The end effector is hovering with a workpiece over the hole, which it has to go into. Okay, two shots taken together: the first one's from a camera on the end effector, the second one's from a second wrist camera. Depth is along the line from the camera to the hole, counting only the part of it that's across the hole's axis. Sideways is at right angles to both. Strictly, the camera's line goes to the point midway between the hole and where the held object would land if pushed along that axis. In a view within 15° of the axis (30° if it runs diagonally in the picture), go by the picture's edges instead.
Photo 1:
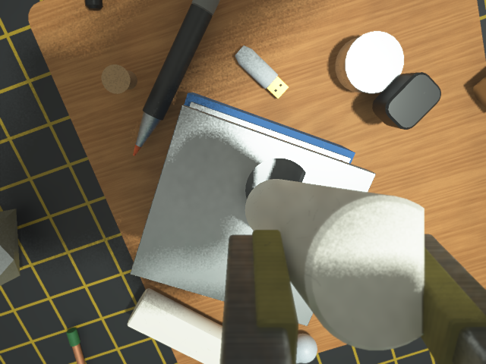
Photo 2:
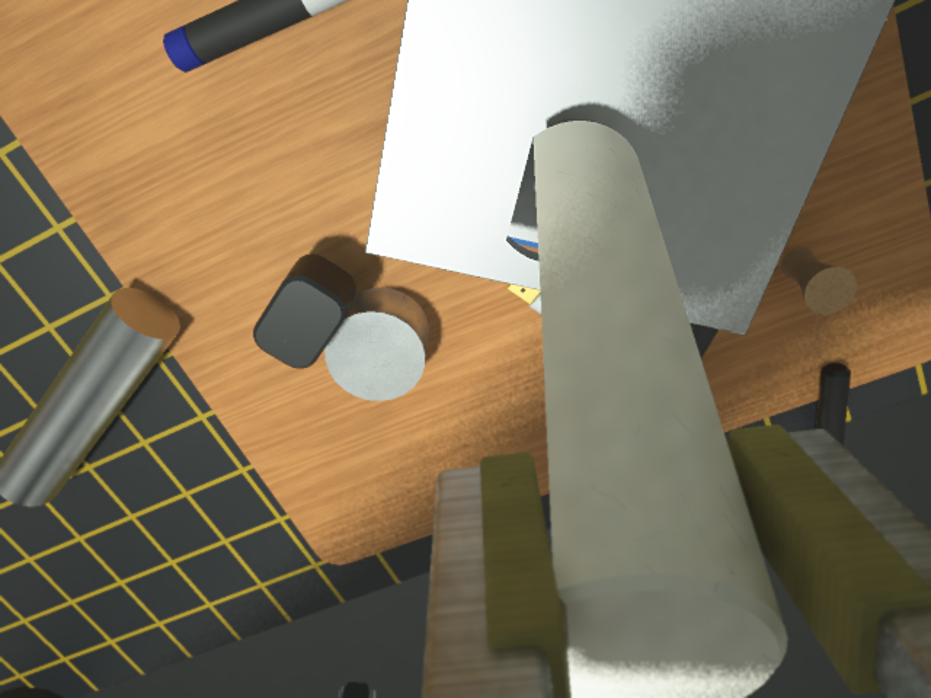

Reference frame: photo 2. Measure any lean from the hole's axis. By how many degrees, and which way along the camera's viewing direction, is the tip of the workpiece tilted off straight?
10° toward the camera
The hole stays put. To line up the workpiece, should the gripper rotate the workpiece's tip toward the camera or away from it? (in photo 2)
Rotate the tip 10° away from the camera.
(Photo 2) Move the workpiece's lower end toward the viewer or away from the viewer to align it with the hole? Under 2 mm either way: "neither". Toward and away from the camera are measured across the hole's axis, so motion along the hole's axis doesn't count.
away
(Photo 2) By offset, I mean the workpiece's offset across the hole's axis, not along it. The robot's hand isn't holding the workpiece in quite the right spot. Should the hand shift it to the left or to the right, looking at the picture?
It should shift it to the left.
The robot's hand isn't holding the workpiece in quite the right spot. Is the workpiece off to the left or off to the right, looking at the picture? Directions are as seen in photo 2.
It's off to the right.
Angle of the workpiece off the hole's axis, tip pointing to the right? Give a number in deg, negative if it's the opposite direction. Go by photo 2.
8
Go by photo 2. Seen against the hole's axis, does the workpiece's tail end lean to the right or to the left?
left
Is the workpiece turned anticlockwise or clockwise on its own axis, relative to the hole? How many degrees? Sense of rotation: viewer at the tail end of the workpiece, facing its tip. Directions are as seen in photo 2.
20° anticlockwise
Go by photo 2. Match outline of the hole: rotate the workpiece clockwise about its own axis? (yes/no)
yes
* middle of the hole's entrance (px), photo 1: [277, 190]
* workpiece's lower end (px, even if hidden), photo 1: [275, 209]
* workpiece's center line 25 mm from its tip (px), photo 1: [284, 214]
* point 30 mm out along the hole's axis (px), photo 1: [285, 206]
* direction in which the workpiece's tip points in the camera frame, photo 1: [-0.09, -0.04, 0.99]
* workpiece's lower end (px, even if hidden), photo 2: [574, 182]
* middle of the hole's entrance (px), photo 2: [559, 199]
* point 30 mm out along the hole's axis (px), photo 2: [572, 232]
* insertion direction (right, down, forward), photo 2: [0.02, -0.45, 0.89]
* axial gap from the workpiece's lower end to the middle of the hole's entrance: 12 mm
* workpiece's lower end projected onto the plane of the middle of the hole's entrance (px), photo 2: [568, 171]
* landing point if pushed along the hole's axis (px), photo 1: [272, 202]
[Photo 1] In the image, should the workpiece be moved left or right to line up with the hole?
Right
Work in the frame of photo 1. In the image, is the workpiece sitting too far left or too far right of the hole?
Left
